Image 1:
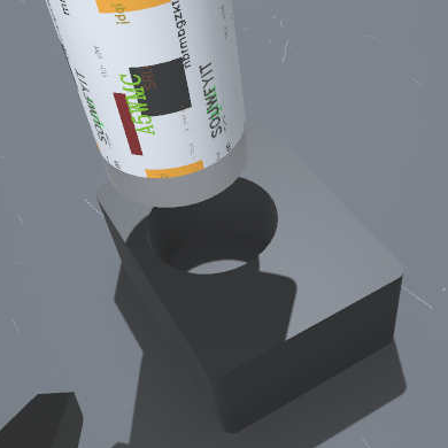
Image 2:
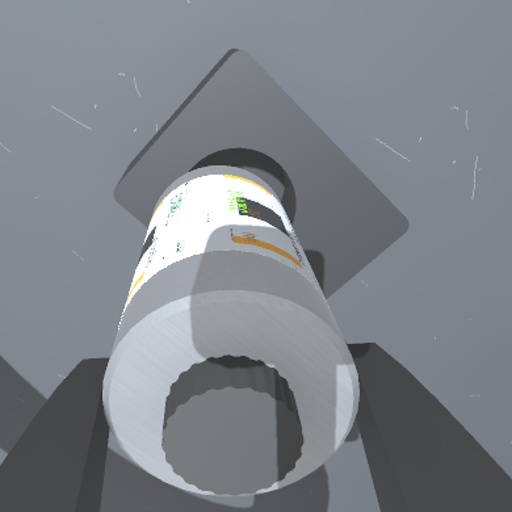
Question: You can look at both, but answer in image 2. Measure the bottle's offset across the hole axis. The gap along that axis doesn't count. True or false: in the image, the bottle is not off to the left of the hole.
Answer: False

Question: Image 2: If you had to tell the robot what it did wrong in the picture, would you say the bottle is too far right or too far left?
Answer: I'd say it's too far left.

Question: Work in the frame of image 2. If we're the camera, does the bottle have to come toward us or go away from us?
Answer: away from us

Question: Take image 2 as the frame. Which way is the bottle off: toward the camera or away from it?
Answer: Toward the camera, 2.3 mm.
